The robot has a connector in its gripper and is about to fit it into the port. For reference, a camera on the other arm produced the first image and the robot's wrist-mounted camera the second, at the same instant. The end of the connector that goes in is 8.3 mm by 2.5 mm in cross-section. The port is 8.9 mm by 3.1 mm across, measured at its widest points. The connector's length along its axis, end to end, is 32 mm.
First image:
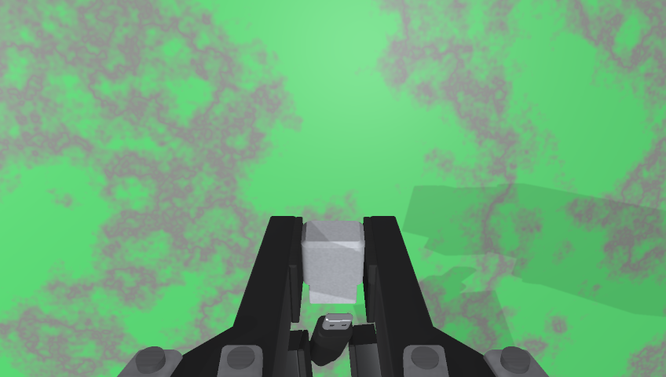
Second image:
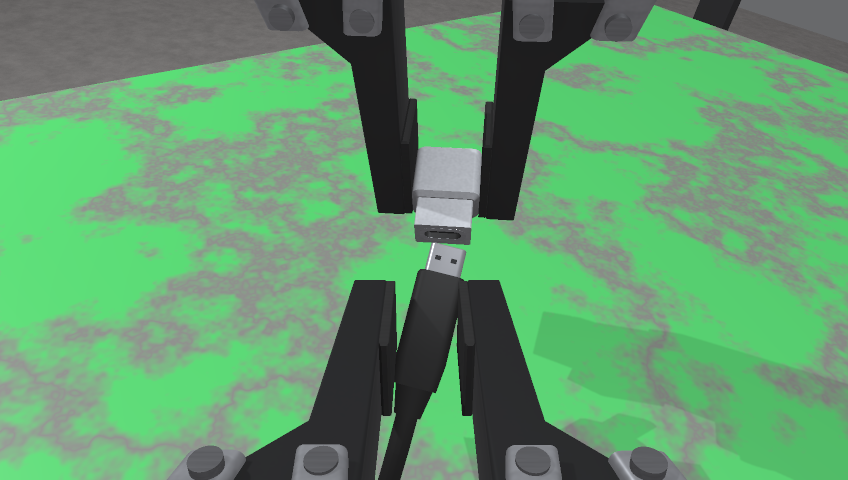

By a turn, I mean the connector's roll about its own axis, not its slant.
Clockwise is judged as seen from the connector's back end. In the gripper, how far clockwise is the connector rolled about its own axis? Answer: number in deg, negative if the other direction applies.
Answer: 1.2
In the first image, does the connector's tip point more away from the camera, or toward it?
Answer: Toward
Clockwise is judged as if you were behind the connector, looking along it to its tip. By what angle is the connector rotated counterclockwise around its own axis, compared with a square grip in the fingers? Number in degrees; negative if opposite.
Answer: -1.2
